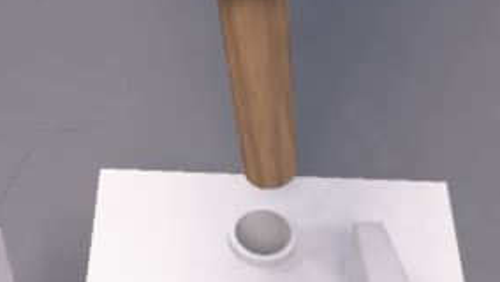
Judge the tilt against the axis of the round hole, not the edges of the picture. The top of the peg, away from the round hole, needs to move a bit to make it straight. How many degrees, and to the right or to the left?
10° to the right
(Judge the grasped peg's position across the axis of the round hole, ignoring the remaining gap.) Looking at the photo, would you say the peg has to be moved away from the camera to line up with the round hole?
No
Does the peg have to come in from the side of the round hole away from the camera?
Yes
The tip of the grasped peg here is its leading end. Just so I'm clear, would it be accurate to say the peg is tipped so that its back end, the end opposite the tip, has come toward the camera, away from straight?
Yes
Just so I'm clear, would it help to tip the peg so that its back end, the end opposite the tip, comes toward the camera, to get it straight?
No
